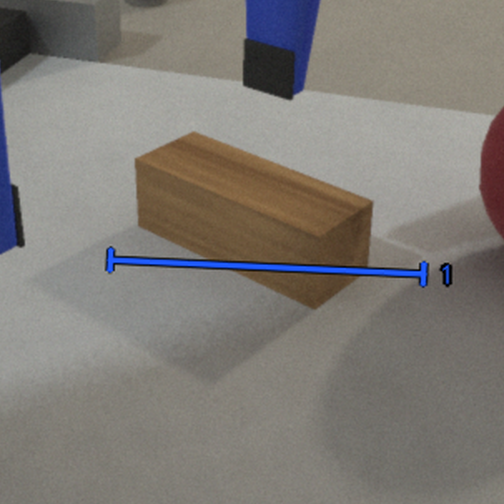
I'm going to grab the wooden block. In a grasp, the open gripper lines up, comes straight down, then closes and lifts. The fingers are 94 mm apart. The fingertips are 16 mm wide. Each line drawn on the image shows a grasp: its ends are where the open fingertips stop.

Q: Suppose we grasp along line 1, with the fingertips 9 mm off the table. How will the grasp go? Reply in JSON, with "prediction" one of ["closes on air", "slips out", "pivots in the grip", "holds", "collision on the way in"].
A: {"prediction": "slips out"}
